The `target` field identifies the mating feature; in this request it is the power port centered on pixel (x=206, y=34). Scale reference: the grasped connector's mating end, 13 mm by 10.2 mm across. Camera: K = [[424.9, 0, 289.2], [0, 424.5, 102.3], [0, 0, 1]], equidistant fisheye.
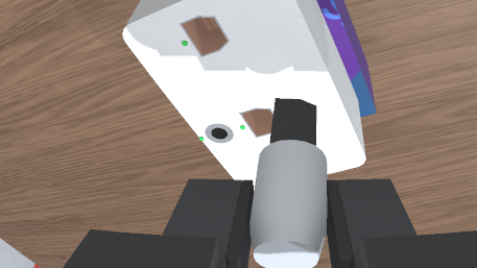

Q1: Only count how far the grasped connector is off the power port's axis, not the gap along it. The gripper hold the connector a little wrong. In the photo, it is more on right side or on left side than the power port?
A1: Right side

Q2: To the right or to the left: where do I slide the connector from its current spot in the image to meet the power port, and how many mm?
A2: To the left, 28.9 mm

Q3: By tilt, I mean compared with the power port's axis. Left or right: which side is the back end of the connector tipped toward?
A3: Left

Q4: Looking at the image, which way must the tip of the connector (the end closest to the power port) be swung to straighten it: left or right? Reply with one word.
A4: left

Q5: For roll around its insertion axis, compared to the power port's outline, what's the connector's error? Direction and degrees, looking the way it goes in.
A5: Clockwise 22.4°
